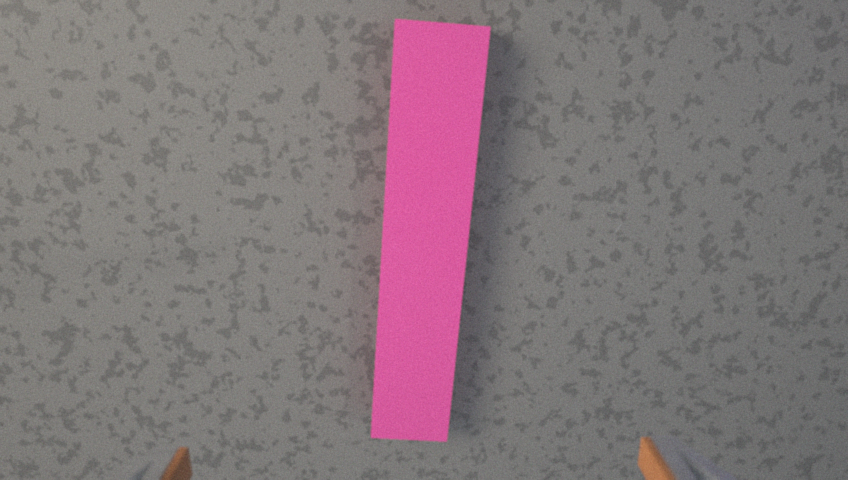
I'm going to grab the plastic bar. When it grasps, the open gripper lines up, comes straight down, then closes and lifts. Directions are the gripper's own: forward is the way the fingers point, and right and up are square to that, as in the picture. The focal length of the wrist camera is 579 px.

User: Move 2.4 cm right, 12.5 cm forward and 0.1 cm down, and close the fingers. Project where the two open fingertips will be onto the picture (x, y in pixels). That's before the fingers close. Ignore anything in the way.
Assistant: (376, 239) and (577, 236)

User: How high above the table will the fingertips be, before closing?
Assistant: 3.1 cm

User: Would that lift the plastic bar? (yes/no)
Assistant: no

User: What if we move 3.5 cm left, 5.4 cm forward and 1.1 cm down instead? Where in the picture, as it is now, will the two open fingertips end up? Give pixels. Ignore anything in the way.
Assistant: (136, 359) and (426, 353)

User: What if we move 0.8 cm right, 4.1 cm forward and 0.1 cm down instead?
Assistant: (289, 344) and (607, 338)

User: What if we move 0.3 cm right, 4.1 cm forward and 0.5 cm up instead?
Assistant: (264, 325) and (587, 319)

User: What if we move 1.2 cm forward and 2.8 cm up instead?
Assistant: (194, 281) and (630, 274)

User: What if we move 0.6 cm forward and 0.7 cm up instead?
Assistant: (198, 402) and (630, 394)
